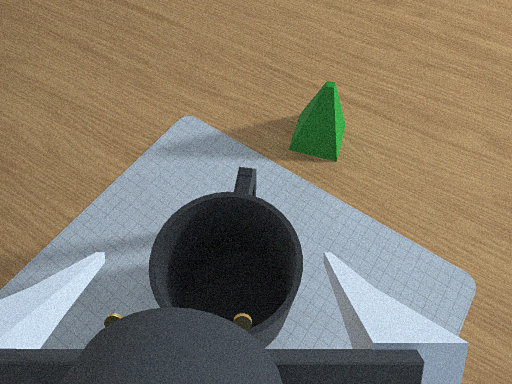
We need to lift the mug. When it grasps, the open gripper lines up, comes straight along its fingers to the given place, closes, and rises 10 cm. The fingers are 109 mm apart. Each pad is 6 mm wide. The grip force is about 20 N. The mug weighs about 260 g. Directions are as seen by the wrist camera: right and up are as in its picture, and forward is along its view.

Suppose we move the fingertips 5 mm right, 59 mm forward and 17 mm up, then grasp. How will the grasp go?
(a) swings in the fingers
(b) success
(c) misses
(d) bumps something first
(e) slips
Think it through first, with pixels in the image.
Open fingertips: (150, 214) and (313, 215)
Their height above the table: 75 mm
Way in: clear.
The fingers overlap it by 38 mm from their tips.
Width at the pads: 82 mm
Once gripped, the pads press on it about 15° from head-on.
Weight: about 260 g
Center of mass: (233, 277)
The pads can hold that.
Answer: b

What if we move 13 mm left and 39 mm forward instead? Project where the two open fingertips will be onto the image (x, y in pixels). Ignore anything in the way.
(109, 244) and (289, 245)

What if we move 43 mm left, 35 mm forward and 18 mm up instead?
(57, 214) and (240, 215)

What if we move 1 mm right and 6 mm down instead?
(107, 268) and (326, 268)

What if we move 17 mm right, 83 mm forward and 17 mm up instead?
(177, 212) and (325, 212)
